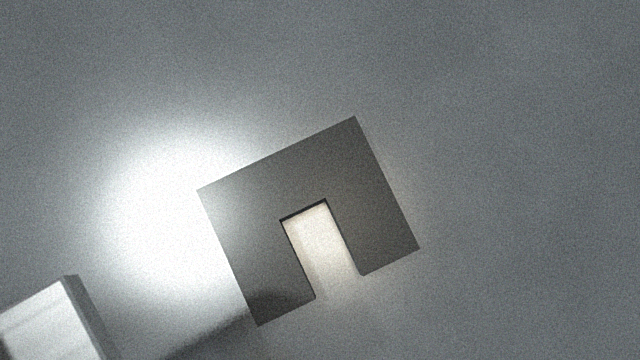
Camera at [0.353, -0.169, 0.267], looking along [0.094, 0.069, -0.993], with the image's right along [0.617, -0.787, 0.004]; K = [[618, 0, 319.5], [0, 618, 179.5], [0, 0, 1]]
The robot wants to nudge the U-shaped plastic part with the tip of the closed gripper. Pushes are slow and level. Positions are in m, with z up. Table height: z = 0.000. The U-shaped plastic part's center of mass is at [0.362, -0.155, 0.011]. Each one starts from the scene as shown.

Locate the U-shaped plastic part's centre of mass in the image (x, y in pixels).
[305, 215]

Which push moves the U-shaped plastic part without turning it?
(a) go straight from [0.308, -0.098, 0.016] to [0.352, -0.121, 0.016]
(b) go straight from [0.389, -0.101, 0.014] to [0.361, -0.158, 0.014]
(b)

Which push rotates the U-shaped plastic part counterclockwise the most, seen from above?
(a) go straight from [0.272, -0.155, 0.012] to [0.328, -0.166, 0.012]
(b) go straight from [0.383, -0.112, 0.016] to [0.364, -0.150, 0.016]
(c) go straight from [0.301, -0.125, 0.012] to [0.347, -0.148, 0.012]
(a)

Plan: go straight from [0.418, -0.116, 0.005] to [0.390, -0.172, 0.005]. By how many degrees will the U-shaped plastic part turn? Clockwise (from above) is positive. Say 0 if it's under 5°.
38

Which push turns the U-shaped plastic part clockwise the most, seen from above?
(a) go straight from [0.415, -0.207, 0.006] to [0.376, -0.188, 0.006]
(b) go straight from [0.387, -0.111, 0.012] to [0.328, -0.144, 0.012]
(a)

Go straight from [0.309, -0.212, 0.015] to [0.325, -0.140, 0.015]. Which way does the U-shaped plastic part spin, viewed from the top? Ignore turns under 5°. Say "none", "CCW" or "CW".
CW

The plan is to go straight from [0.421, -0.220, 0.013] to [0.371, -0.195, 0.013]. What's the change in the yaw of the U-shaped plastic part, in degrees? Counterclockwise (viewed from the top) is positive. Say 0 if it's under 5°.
-13

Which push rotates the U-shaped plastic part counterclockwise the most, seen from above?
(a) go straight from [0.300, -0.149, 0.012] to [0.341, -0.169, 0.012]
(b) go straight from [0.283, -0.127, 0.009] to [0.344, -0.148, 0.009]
(a)
